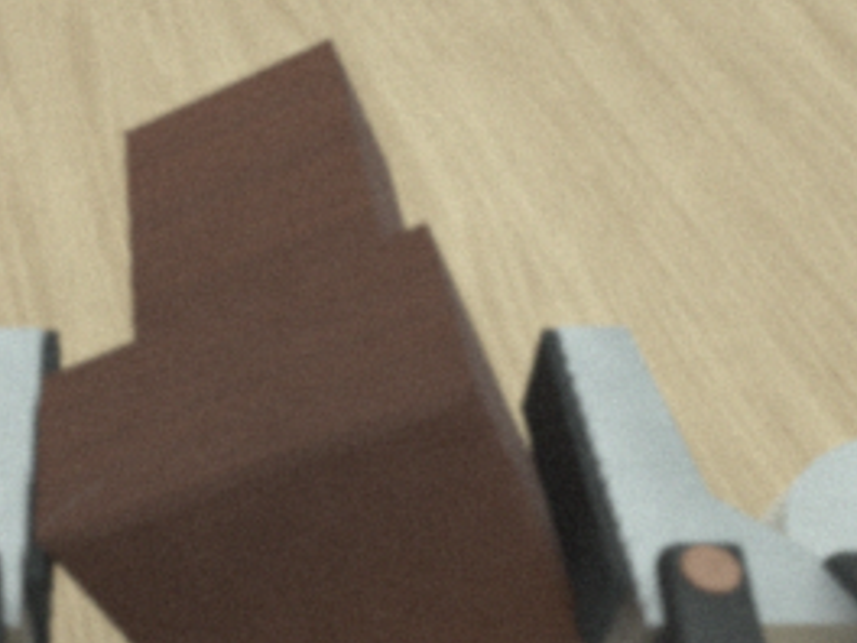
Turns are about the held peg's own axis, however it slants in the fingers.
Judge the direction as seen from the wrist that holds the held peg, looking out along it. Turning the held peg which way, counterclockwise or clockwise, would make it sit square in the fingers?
Clockwise
